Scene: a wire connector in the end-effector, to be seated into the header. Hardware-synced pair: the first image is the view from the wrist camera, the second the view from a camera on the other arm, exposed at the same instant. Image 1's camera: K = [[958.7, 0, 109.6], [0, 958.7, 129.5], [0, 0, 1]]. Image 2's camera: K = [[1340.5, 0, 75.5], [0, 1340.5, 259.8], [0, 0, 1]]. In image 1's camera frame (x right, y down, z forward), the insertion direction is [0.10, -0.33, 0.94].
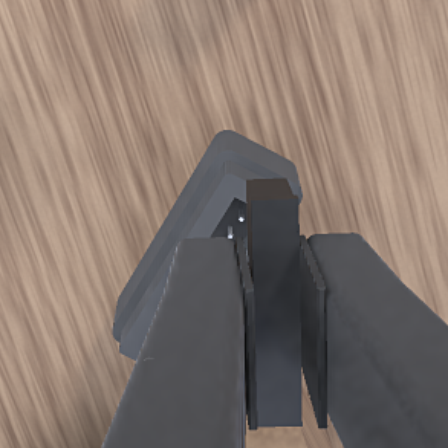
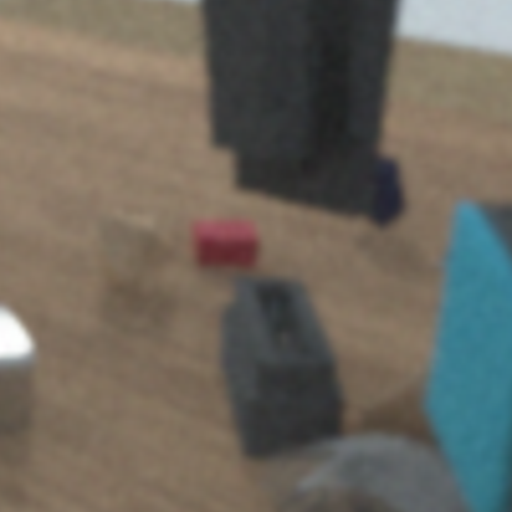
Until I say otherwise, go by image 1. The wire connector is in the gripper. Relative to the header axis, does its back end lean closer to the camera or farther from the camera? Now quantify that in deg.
6 degrees closer
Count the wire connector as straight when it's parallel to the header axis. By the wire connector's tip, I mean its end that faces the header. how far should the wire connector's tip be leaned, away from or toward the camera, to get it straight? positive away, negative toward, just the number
-6°
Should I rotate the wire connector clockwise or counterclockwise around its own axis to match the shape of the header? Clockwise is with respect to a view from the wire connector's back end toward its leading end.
clockwise
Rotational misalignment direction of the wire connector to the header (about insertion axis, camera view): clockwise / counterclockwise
counterclockwise
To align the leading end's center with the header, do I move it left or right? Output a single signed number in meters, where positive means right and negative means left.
-0.012
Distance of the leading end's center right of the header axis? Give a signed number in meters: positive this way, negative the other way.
0.012
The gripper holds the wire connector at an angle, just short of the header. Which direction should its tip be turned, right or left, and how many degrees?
Right, 2 degrees
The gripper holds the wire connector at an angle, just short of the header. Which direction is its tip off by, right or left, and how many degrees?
Left, 2 degrees
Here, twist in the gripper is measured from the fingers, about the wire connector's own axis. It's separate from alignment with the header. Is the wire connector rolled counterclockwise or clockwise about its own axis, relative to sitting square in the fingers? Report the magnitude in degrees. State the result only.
0 degrees
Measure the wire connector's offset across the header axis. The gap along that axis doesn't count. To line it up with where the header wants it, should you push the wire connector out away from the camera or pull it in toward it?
Push out
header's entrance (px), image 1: [203, 282]
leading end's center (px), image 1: [268, 281]
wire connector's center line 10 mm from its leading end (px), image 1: [274, 304]
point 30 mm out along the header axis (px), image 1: [203, 368]
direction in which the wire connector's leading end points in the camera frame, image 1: [0.06, -0.22, 0.97]
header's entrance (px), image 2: [281, 316]
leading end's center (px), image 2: [300, 202]
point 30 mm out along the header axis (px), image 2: [293, 172]
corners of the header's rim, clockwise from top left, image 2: [252, 283], [287, 284], [315, 355], [276, 354]
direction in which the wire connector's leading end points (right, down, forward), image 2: [0.00, 0.97, 0.23]
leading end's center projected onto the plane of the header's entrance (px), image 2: [293, 290]
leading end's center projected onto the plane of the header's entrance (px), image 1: [262, 232]
